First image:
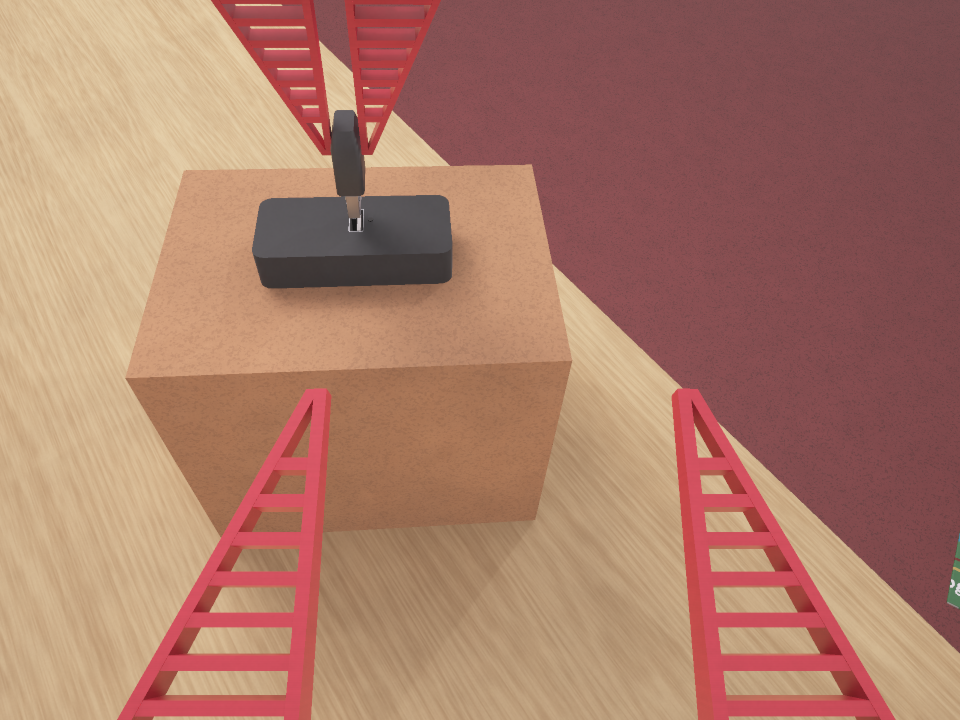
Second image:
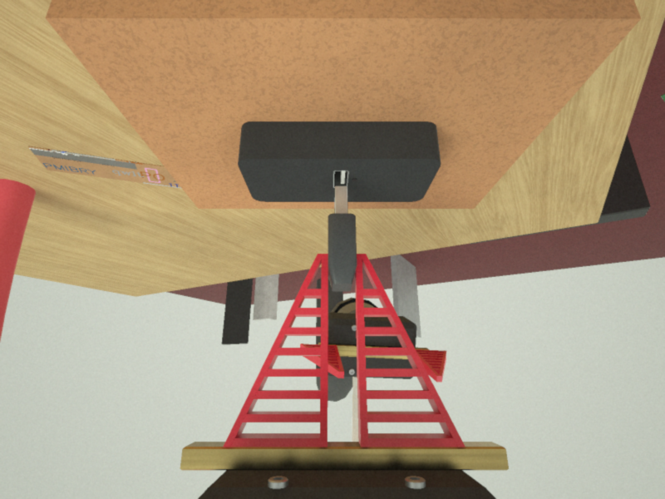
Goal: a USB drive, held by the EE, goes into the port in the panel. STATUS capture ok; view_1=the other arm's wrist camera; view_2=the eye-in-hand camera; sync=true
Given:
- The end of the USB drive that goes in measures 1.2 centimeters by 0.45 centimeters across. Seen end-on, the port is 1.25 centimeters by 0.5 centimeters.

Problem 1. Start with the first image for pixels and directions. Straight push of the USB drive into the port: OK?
Yes. It's lined up and straight, so slide it straight in.
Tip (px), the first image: x=354, y=208
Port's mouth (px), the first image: x=356, y=220
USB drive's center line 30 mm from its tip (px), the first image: x=346, y=137
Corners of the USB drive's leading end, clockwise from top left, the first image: x=349, y=197, x=361, y=197, x=360, y=218, x=348, y=218
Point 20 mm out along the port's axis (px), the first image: x=350, y=176
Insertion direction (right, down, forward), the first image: [-0.04, 0.61, 0.79]
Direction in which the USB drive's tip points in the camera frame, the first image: [-0.04, 0.61, 0.79]
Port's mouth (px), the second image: x=340, y=179
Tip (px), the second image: x=340, y=193
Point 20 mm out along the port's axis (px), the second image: x=341, y=228
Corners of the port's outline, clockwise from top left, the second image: x=334, y=170, x=347, y=170, x=346, y=187, x=334, y=187
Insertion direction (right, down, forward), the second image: [0.00, -0.94, 0.33]
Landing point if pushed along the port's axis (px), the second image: x=340, y=179
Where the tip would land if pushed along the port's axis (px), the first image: x=356, y=220
